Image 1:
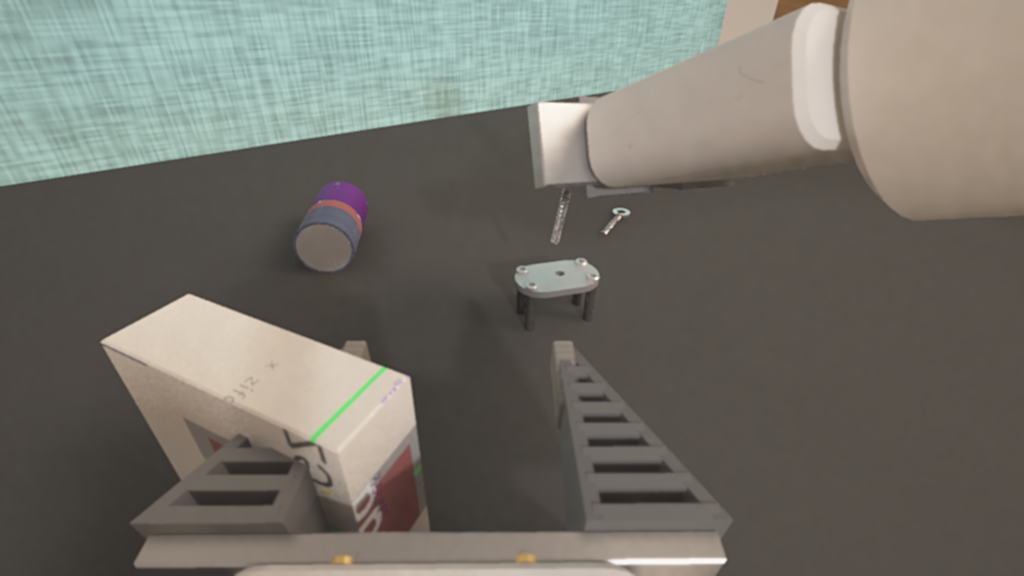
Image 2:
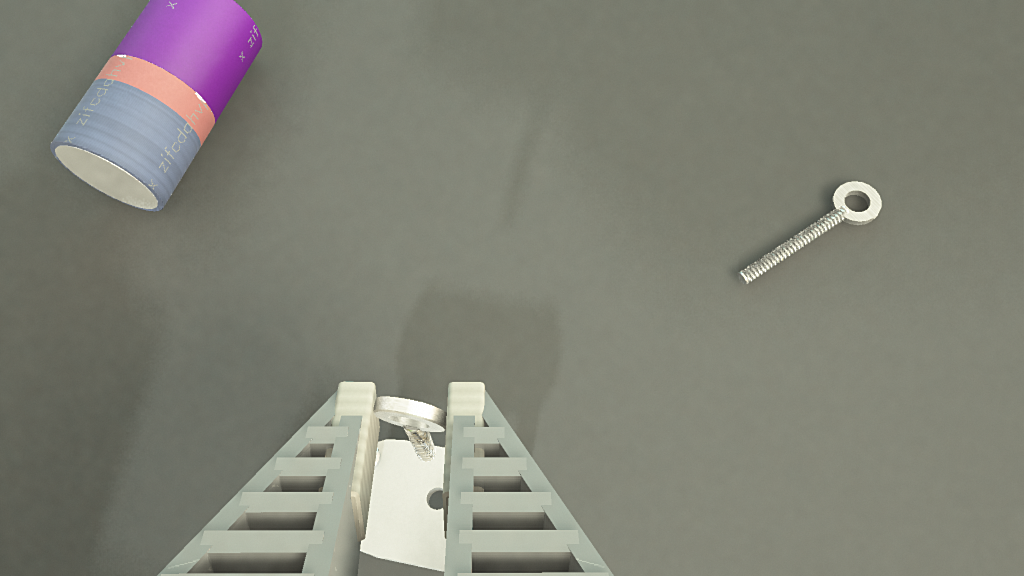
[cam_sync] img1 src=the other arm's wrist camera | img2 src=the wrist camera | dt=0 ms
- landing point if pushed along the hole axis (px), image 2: (437, 468)
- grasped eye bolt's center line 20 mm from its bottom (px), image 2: (419, 435)
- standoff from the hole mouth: 14 mm
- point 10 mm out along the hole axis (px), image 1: (561, 255)
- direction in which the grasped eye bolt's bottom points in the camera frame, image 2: [-0.02, 0.34, 0.94]
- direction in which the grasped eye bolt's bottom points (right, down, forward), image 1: [-0.16, 0.81, 0.56]
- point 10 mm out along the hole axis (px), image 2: (429, 489)
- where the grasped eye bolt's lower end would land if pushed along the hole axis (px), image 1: (552, 267)
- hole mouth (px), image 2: (437, 498)
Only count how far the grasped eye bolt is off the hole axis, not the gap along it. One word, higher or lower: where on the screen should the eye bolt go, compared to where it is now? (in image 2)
lower
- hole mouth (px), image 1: (559, 273)
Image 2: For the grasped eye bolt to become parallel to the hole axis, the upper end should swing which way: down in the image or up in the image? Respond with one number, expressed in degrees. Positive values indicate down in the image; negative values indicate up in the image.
-5
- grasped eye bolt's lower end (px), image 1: (554, 242)
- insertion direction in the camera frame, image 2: [0.09, 0.42, 0.90]
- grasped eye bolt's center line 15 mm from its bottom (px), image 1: (561, 214)
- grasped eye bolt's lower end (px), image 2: (426, 452)
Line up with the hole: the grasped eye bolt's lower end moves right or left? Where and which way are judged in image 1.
right
